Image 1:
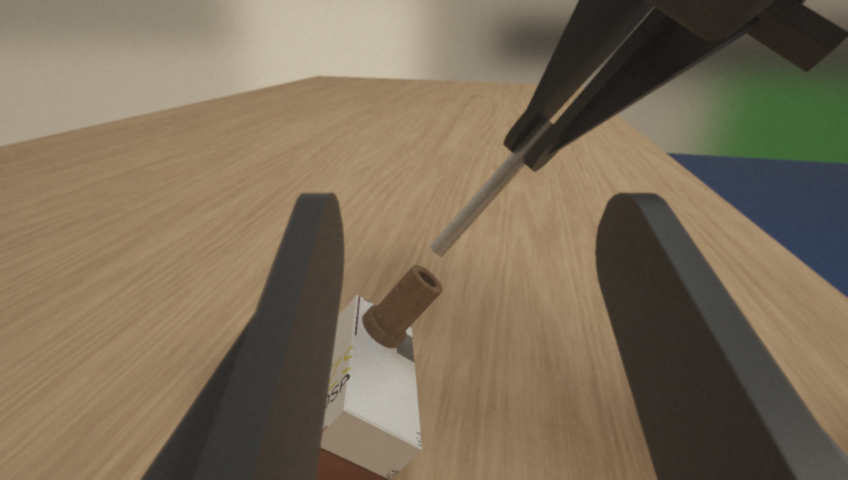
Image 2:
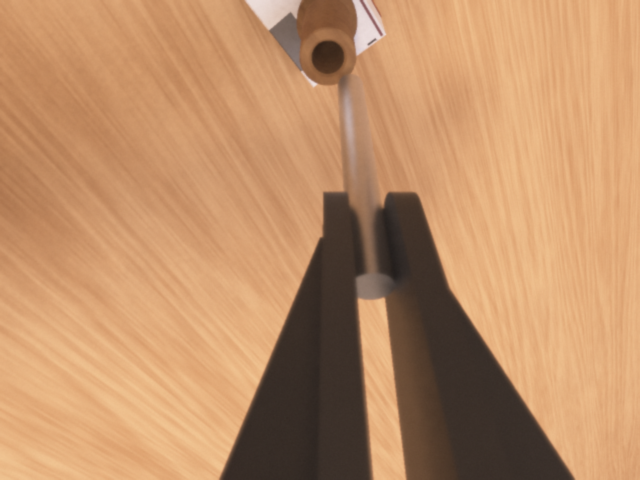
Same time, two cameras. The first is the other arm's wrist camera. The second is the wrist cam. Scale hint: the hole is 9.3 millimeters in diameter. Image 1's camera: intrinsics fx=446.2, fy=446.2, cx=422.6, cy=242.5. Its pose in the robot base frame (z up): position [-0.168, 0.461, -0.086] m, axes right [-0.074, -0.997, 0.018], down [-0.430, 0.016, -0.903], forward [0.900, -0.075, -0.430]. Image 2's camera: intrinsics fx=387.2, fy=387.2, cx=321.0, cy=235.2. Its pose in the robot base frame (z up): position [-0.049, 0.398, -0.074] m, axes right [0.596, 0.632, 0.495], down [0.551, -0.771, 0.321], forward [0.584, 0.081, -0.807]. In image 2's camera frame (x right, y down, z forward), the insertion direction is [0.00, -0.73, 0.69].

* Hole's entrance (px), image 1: (428, 278)
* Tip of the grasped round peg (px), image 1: (436, 251)
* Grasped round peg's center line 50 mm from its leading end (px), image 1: (520, 156)
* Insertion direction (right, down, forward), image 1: [-0.63, 0.72, 0.29]
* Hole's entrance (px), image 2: (327, 58)
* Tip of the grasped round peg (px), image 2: (350, 86)
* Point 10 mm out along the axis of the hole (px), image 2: (328, 74)
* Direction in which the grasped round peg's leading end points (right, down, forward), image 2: [0.00, -0.73, 0.69]
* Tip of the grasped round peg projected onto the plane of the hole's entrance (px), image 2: (348, 71)
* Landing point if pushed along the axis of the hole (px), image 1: (421, 267)
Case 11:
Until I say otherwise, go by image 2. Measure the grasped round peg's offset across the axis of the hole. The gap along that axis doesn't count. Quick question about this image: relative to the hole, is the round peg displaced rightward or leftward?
It's displaced rightward.
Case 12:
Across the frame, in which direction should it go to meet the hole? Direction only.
left
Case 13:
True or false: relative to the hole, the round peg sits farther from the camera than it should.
True
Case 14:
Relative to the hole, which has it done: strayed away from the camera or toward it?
away
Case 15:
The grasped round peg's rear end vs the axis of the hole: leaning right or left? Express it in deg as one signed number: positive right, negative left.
0
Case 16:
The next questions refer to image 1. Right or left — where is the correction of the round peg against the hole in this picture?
Right
